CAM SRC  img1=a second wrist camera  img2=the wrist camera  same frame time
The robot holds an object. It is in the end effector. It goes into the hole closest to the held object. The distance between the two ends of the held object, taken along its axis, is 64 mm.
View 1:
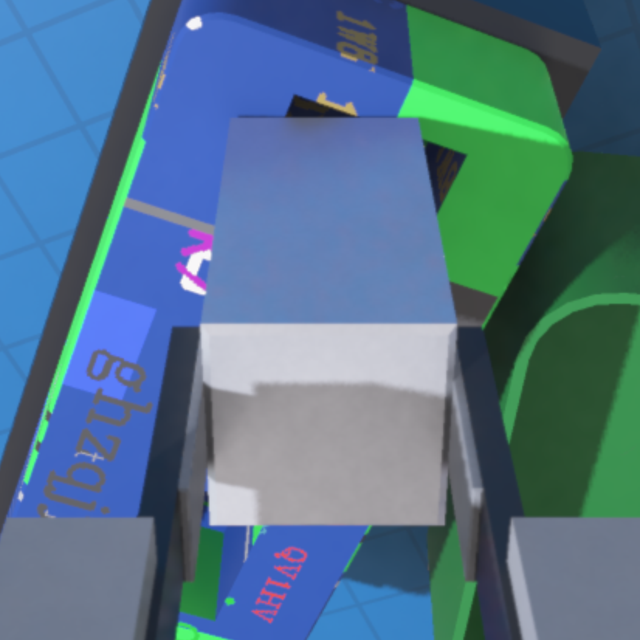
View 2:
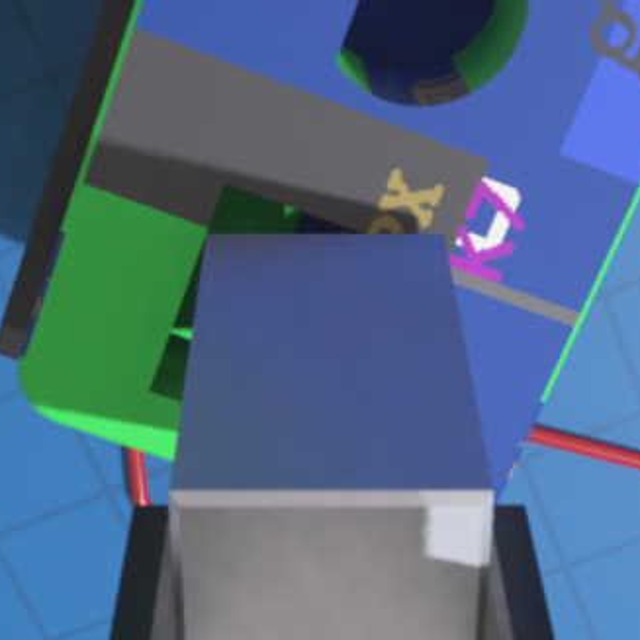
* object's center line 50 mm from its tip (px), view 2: (328, 548)
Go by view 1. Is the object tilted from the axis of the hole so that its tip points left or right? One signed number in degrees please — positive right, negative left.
-1
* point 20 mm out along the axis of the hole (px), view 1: (347, 269)
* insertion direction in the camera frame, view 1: [0.02, -0.58, 0.82]
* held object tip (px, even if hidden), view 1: (323, 200)
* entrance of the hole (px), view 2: (294, 328)
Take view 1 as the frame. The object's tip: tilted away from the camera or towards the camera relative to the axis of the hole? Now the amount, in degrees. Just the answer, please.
away, 6°
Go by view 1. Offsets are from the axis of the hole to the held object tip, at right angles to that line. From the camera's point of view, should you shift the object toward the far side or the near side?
The far side
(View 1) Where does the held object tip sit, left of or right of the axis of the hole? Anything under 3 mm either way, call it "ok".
left
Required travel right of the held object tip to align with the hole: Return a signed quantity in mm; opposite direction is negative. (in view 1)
+3.8
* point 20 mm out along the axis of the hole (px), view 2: (296, 382)
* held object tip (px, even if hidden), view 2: (324, 338)
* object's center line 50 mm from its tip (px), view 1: (326, 368)
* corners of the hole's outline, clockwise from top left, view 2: (224, 182), (444, 262), (359, 463), (148, 391)
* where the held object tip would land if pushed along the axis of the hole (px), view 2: (324, 334)
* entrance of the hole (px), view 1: (347, 199)
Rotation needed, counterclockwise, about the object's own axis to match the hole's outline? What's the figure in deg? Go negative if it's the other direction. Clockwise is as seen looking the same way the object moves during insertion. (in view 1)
-21
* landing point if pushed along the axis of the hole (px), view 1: (323, 194)
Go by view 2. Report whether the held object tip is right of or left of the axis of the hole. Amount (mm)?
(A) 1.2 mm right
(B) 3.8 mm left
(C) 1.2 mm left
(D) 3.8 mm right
D
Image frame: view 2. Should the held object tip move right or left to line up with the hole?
left
